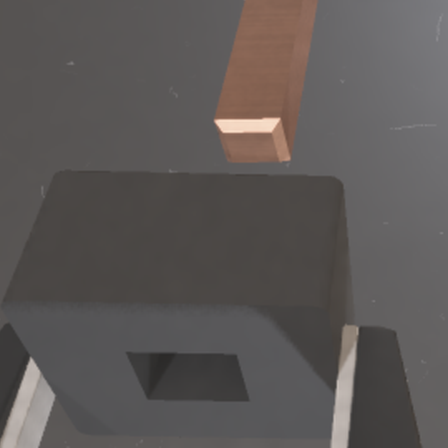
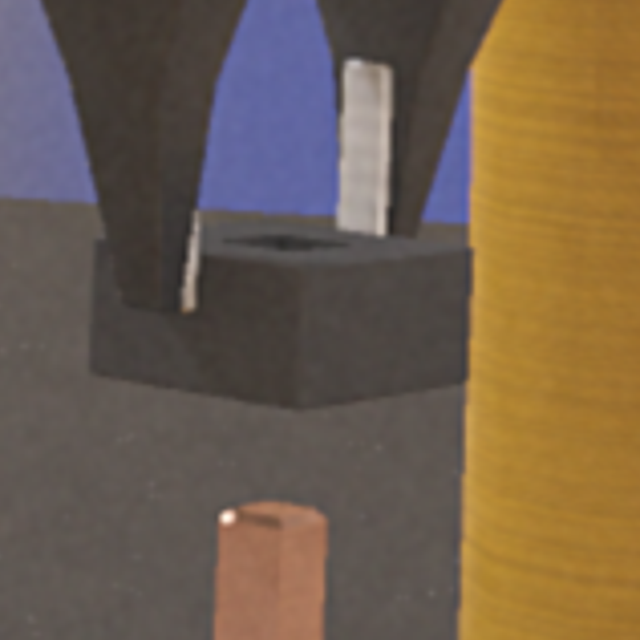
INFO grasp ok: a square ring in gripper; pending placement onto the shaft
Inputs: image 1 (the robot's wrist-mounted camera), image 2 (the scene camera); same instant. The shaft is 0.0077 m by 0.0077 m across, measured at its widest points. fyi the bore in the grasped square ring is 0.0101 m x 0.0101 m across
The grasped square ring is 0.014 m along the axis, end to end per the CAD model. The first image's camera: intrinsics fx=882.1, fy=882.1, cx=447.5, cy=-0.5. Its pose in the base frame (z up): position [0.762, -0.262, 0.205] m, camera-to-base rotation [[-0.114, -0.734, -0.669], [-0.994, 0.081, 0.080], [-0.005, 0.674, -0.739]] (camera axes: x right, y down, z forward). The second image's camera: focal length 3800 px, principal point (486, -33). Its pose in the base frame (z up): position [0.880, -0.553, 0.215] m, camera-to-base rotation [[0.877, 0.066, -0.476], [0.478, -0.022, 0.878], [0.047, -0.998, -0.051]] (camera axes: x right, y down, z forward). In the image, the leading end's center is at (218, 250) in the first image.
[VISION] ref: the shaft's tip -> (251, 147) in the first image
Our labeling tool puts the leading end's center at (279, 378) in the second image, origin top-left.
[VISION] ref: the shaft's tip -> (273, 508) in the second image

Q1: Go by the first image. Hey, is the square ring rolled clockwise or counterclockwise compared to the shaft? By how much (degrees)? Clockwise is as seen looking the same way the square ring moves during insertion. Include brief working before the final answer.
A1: Across its leading end, its midline runs from (86, 248) to (349, 253)
Matched to the shaft, that would run from (89, 252) to (349, 249)
So it's rolled about 4° clockwise
Answer: clockwise, 4 deg
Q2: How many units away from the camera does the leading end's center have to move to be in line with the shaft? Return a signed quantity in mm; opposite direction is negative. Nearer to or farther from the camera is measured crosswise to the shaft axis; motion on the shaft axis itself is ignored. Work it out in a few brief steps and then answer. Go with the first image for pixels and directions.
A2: The first image: leading end at (218, 250), shaft at (251, 147)
The second image: leading end at (279, 378), shaft at (273, 508)
Let g be the gap along the axis, d the offset away from the first image's camera, and s the offset to the right in the first image
s ≈ -1.1 mm
In the first image it looks 11.2 mm out along the axis: 0.8 g + 0.6 d = 11.2
In the second image it looks 0.0 mm across the axis (right is positive): -0.59 d - 0.81 s = 0.0
Solving: g = 12.9 mm, d = 1.5 mm
Answer: -1.5
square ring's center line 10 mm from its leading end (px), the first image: (198, 340)
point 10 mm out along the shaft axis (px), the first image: (236, 221)
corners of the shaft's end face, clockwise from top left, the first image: (223, 132), (271, 131), (279, 161), (232, 162)
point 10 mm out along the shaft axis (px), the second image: (278, 409)
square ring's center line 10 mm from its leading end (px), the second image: (284, 279)
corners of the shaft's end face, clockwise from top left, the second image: (234, 508), (268, 501), (312, 509), (279, 516)
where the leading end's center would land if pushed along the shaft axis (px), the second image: (273, 505)
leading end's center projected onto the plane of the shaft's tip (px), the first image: (240, 153)
